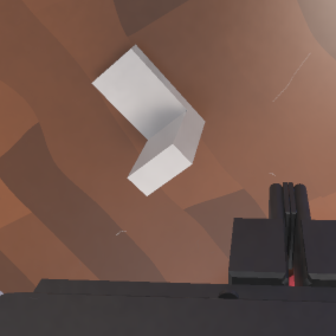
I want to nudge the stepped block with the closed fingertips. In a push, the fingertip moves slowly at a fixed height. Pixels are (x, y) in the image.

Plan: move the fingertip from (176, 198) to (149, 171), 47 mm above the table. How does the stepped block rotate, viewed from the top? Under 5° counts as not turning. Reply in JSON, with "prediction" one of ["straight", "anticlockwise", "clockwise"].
{"prediction": "clockwise"}
